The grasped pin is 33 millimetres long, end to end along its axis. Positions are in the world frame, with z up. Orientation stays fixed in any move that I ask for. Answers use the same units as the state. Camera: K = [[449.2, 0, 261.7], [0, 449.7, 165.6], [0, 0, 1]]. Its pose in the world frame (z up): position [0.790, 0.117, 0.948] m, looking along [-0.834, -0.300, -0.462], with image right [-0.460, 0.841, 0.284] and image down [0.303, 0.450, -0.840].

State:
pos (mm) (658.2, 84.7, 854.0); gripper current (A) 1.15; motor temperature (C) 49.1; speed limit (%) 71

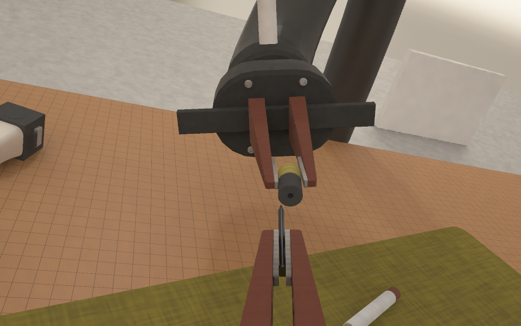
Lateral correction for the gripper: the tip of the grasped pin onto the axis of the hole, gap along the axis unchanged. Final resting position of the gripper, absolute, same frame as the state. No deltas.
(655.8, 90.2, 849.0)
